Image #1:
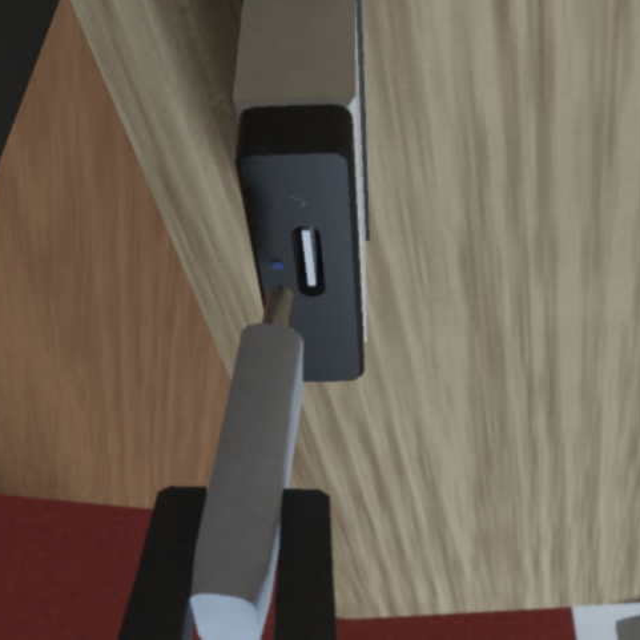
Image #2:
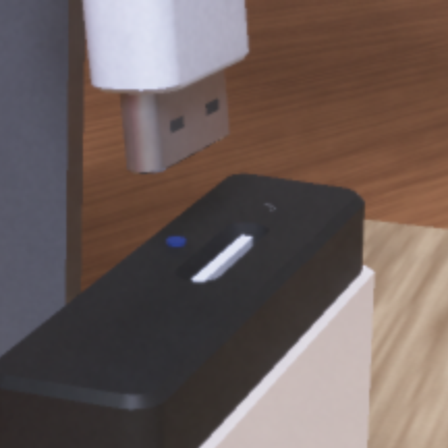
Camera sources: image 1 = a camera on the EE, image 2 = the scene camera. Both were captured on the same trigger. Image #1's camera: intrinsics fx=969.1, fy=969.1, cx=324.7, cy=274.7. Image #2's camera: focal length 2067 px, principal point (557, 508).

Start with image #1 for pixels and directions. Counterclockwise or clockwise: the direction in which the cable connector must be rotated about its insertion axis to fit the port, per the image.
counterclockwise
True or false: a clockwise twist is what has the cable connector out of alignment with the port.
True
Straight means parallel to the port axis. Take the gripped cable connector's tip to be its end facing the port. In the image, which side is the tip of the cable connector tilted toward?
Right
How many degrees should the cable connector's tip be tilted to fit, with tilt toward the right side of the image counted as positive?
-6°
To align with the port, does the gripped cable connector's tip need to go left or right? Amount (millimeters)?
4 mm right
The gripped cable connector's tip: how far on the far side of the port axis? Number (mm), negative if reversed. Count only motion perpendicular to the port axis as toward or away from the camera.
+2
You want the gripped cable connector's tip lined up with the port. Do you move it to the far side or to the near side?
Near side
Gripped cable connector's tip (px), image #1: (281, 319)
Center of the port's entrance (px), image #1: (308, 263)
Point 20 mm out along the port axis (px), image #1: (305, 367)
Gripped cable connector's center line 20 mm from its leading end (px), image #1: (261, 430)
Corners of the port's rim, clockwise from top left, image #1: (289, 227), (319, 226), (326, 295), (299, 296)
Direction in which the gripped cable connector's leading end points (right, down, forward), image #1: [0.12, -0.78, 0.62]
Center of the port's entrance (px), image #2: (222, 250)
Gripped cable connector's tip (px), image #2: (180, 152)
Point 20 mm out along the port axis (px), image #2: (224, 59)
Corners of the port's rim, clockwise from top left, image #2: (167, 276), (233, 220), (274, 226), (211, 283)
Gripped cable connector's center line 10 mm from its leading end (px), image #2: (171, 52)
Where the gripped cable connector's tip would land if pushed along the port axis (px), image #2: (180, 248)
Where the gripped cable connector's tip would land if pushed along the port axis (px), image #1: (284, 268)
